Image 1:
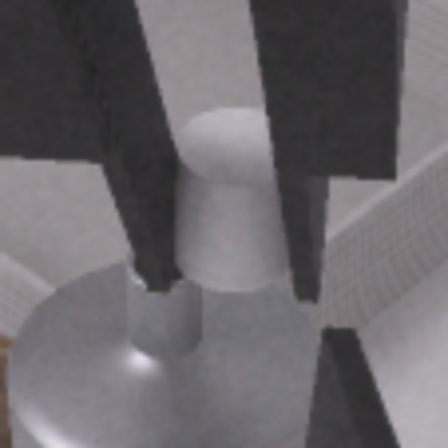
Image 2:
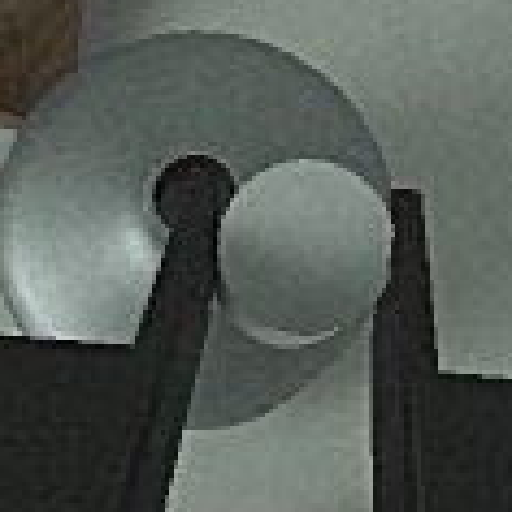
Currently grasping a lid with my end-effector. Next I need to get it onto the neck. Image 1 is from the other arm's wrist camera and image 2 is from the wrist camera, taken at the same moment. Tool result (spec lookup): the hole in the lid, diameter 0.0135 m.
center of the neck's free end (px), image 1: (164, 261)
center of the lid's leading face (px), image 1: (232, 252)
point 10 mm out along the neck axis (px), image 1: (163, 211)
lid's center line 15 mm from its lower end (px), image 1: (238, 171)
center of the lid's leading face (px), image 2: (290, 267)
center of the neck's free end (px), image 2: (195, 195)
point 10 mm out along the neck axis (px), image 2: (193, 181)
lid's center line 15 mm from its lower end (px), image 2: (303, 251)
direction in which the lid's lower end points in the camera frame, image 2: [-0.22, 0.23, 0.95]
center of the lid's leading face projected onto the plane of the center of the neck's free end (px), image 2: (286, 277)
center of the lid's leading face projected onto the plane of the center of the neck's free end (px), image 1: (232, 306)
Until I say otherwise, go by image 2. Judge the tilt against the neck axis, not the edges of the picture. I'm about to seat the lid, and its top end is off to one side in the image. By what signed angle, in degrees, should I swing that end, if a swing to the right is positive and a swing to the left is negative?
-2°
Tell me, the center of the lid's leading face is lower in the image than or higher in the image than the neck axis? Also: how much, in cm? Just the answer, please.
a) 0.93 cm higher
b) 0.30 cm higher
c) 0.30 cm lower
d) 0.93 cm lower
d
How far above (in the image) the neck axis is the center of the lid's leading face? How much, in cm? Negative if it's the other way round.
-0.93
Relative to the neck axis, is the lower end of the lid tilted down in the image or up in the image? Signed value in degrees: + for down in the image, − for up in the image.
0
